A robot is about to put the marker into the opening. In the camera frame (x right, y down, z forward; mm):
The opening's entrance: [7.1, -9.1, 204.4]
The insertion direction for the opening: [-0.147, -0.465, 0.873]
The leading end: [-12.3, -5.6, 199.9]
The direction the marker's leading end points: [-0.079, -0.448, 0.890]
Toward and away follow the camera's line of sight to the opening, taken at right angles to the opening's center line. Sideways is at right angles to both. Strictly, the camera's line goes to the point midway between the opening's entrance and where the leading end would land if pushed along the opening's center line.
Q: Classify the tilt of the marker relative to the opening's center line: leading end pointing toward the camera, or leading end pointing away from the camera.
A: away

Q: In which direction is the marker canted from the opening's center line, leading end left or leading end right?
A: right

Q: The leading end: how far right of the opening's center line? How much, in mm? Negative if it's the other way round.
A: -19.6
